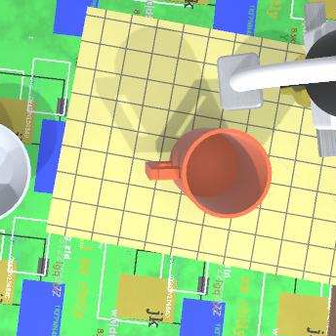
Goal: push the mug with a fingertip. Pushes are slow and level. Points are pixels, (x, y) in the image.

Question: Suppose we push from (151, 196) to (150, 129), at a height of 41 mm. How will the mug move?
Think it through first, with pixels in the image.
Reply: In the image, it goes mostly up.
The center of mass is at (207, 167).
The push's line passes left of the center of mass.
Pushing up, left of the center of mass, turns it clockwise.
Answer: It slides, and turns clockwise by about 50° (seen from above).
